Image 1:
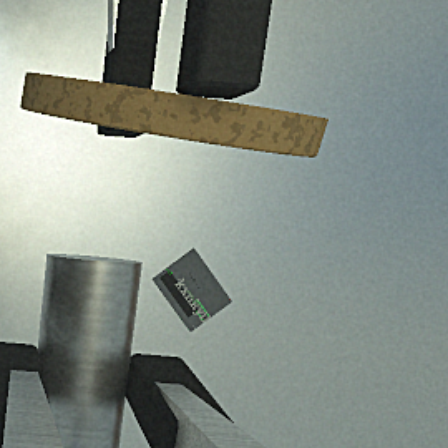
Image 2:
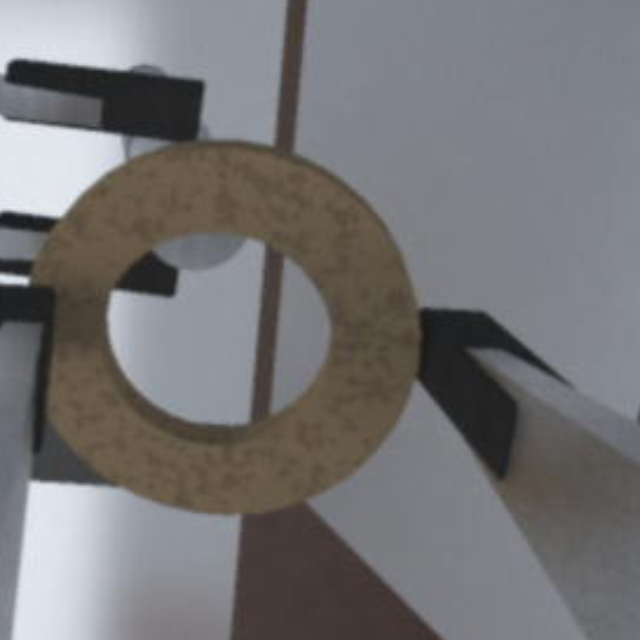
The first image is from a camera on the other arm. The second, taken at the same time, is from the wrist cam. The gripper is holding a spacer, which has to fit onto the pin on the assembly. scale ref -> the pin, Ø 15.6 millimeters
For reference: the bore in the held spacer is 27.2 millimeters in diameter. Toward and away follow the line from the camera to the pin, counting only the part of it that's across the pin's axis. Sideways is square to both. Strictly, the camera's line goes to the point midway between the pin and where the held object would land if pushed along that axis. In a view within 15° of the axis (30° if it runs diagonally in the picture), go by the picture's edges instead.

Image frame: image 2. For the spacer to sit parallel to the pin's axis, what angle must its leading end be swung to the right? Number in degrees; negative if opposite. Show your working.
Leading end at (217, 326)
10 mm back along its center line: (211, 358)
If it were straight, that would be at (227, 354)
The difference has a component of 16.3 px to the left
At about 8.81 px/mm, that's 16.3 / 8.81 = 1.9 mm
Its rear end leans asin(1.9 / 10) = 11° that way, so its leading end points to the right
=> -11
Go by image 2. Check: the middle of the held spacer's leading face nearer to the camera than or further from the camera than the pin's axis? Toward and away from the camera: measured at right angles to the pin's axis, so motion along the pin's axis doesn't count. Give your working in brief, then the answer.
Image 2: leading end at (217, 326), pin at (197, 217)
Image 1: leading end at (162, 130), pin at (94, 258)
Let g be the gap along the axis, d the offset away from image 2's camera, and s the offset to the right in image 2
s ≈ -2.8 mm
In image 2 it looks 13.3 mm out along the axis: 0.24 g + 0.97 d + 0.04 s = 13.3
In image 1 it looks 21.1 mm out along the axis: 1.0 g + 0.03 d + 0.03 s = 21.1
Solving: g = 20.9 mm, d = 8.6 mm
=> further
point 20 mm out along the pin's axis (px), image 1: (108, 132)
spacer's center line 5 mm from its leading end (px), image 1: (170, 98)
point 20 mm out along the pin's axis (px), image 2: (212, 252)
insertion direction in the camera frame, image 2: [0.01, -0.29, 0.96]
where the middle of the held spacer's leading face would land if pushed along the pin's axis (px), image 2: (200, 279)
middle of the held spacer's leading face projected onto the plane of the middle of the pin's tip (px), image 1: (146, 261)
